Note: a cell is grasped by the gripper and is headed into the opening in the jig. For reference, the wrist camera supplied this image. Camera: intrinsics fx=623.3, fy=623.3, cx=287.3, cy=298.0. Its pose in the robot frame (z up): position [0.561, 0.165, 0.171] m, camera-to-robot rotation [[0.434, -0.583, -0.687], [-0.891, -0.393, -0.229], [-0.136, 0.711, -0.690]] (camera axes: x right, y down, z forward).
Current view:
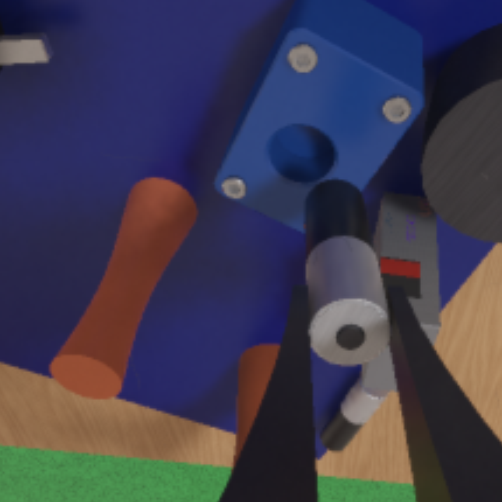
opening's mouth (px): (301, 157)
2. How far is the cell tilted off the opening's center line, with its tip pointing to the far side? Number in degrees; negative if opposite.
+13
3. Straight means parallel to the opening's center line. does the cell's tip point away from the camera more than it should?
yes
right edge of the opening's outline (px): (334, 163)
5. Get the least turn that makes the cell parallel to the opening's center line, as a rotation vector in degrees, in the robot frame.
[-1, -14, 0]
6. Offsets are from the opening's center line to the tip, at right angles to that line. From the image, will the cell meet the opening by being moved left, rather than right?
Yes
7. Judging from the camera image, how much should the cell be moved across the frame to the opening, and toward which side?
10.1 mm toward the left
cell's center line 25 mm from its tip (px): (340, 260)
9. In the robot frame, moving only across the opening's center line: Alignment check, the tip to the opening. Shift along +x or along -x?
-x
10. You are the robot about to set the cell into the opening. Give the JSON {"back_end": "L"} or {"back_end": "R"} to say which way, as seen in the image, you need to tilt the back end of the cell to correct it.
{"back_end": "L"}
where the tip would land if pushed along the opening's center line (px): (340, 163)
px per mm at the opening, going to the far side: 3.3
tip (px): (334, 206)
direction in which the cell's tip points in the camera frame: [0.01, -0.56, 0.83]
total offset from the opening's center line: 10.1 mm
